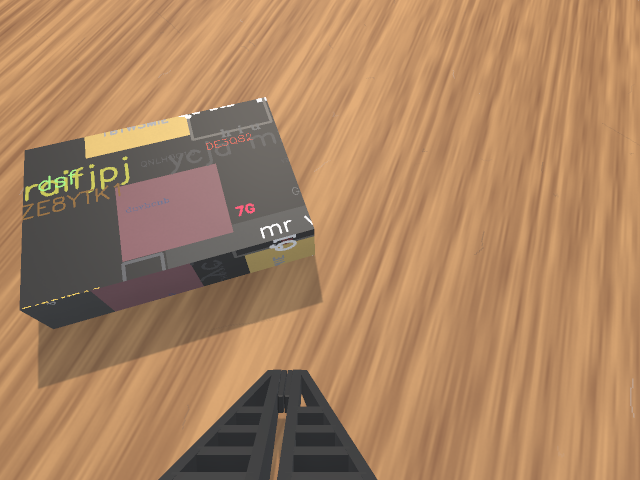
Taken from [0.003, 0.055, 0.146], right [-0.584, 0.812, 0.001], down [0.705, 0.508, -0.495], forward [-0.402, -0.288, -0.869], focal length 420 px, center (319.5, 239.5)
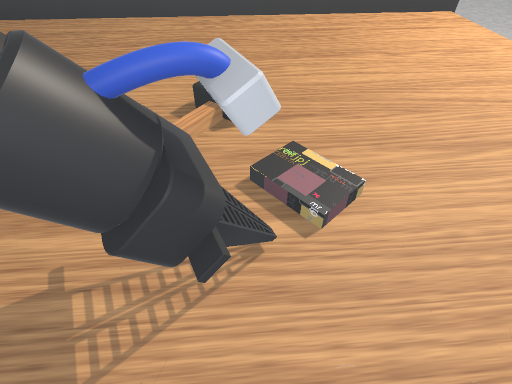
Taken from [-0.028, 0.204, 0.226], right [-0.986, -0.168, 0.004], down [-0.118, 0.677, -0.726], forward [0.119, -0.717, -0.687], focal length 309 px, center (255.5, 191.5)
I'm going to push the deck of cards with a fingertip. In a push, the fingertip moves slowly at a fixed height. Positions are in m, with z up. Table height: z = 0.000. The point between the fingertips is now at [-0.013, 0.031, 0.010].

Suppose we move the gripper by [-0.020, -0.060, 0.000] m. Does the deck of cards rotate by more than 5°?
No.

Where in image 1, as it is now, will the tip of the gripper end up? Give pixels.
[193, 237]

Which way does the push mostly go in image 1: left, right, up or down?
up
